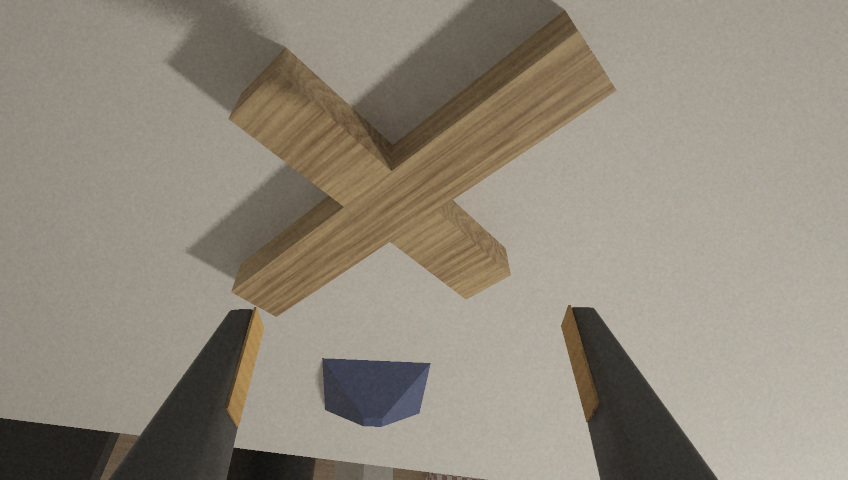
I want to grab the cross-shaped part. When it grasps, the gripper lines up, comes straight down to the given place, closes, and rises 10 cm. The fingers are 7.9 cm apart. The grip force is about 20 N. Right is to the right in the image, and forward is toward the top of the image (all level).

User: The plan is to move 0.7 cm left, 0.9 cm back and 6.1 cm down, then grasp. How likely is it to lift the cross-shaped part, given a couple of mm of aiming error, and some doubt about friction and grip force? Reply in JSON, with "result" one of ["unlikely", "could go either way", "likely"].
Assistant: {"result": "likely"}
